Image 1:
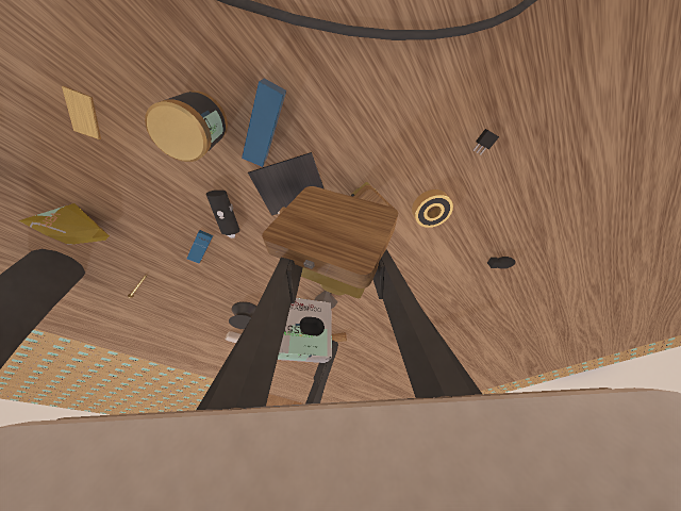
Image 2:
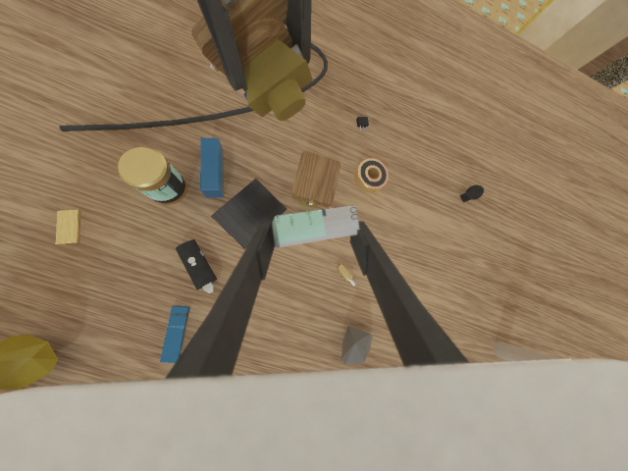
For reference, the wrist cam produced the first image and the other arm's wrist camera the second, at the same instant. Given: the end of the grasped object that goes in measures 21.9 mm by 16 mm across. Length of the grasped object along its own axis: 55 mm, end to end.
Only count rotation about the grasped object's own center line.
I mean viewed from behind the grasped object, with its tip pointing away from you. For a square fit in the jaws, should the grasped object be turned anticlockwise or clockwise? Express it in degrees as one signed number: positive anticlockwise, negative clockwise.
27
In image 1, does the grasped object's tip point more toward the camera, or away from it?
Away
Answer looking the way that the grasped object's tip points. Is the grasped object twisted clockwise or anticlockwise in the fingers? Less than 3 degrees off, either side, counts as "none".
Clockwise
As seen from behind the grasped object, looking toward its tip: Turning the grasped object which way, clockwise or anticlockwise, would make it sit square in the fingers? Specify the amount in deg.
Anticlockwise, 27 degrees
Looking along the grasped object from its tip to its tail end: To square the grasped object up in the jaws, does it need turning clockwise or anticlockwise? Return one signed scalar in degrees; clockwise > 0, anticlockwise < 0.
27
